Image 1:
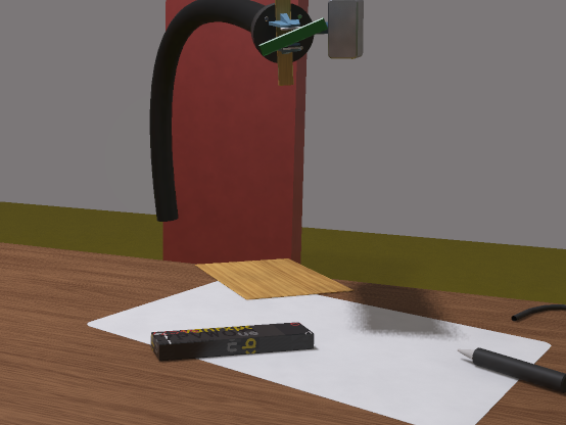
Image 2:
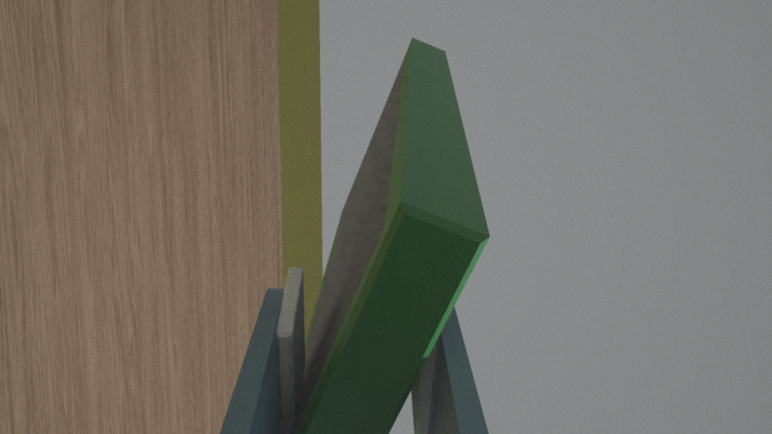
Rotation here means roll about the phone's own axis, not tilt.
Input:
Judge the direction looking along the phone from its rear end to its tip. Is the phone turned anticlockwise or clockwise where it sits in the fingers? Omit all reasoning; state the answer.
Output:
Clockwise

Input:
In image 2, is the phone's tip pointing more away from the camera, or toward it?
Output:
Away

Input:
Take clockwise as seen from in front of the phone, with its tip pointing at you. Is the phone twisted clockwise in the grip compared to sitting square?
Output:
No
